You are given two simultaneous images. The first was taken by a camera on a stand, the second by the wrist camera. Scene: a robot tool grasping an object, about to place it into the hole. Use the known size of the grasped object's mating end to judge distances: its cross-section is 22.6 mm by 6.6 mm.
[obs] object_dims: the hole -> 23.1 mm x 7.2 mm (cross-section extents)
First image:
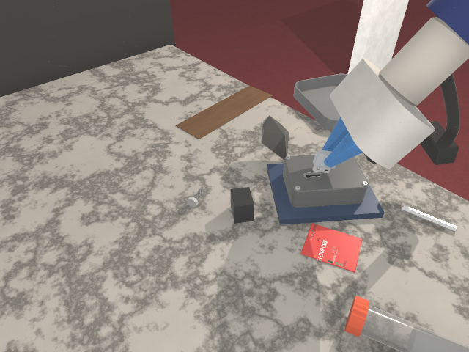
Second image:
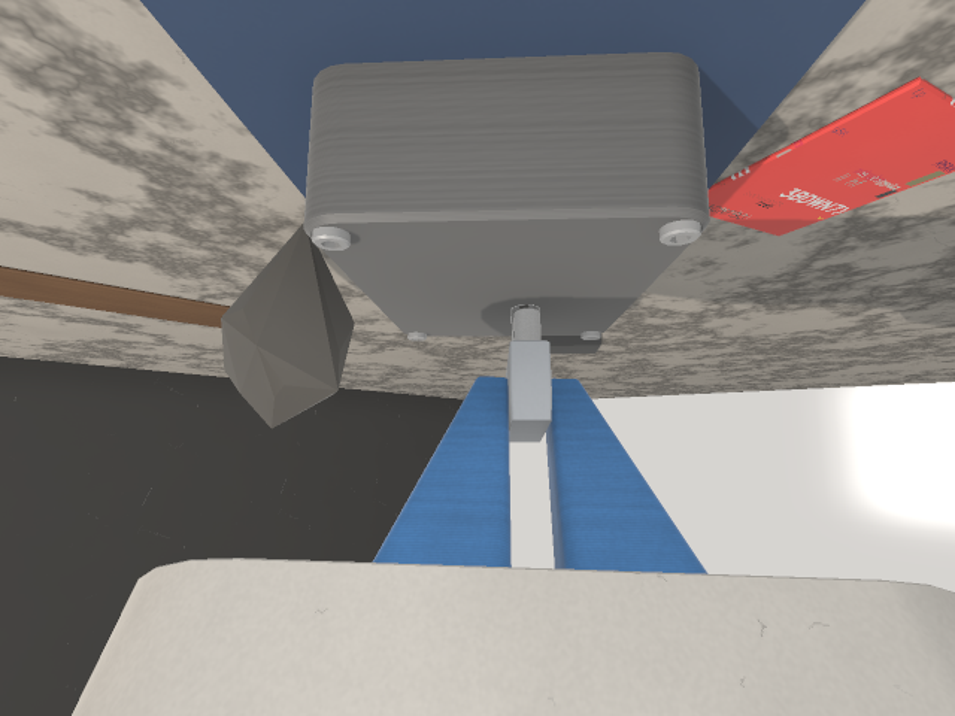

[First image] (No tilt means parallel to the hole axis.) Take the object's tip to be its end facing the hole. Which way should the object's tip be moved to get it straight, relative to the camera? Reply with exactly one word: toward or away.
away
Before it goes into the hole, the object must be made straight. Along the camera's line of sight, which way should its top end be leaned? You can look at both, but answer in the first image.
Toward the camera
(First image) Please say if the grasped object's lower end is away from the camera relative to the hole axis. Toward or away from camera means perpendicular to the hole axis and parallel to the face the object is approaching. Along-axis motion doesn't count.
yes
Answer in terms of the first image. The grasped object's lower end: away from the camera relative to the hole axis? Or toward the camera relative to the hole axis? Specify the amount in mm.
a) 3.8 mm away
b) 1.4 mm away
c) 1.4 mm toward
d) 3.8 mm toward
a
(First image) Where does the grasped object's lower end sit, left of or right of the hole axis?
right
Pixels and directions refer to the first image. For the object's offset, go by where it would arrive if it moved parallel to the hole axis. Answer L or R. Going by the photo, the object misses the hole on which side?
R
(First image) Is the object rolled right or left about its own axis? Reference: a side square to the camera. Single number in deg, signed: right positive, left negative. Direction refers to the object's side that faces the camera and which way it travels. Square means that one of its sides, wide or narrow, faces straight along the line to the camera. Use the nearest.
29
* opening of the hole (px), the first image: (312, 174)
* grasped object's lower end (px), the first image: (320, 170)
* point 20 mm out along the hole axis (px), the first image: (315, 162)
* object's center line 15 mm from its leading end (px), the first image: (325, 161)
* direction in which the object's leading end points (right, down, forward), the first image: [-0.20, 0.74, 0.64]
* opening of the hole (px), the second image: (524, 315)
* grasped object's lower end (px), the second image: (524, 326)
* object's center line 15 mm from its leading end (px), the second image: (526, 379)
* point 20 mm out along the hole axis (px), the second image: (524, 384)
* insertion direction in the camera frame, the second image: [0.01, -0.99, 0.16]
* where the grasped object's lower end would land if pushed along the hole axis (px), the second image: (524, 307)
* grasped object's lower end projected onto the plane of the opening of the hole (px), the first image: (320, 174)
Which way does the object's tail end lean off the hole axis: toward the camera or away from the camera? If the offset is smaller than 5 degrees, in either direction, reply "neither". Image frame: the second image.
toward
